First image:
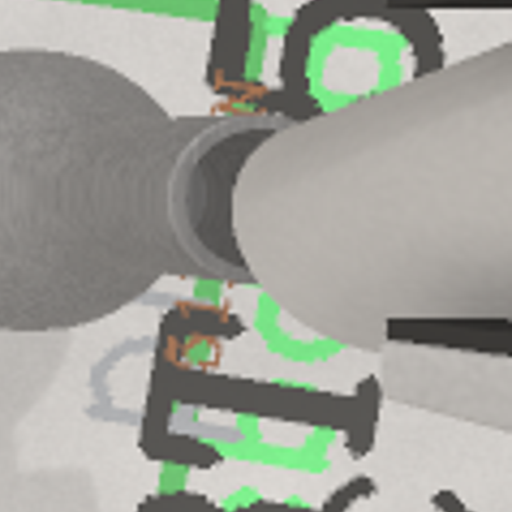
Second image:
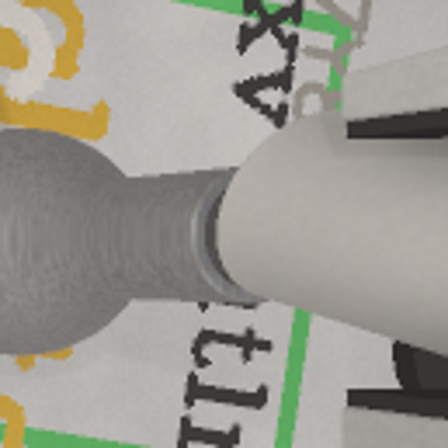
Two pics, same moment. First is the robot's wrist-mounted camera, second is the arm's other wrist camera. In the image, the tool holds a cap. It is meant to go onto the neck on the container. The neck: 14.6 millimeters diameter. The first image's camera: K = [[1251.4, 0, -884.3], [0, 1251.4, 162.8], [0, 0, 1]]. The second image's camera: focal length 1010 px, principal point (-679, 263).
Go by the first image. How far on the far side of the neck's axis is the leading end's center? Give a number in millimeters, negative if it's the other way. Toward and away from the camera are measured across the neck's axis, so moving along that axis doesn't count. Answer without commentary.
+2.4

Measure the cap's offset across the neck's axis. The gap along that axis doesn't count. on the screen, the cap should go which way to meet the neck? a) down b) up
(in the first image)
b

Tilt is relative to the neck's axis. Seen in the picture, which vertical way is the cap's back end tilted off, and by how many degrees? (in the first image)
Up, 17°

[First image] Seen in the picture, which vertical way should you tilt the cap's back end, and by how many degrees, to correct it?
Down, 17°

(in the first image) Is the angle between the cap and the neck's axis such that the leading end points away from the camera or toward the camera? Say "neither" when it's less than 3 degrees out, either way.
neither
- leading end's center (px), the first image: (361, 234)
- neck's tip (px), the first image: (261, 199)
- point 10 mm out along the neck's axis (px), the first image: (367, 203)
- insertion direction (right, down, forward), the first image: [0.09, 0.00, 1.00]
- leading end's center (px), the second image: (305, 206)
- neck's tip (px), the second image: (256, 234)
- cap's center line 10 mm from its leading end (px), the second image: (421, 232)
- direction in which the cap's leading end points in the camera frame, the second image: [-0.10, -0.28, 0.95]
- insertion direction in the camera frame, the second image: [-0.09, 0.00, 1.00]
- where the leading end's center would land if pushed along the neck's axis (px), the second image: (237, 210)
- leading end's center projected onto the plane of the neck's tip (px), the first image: (290, 229)
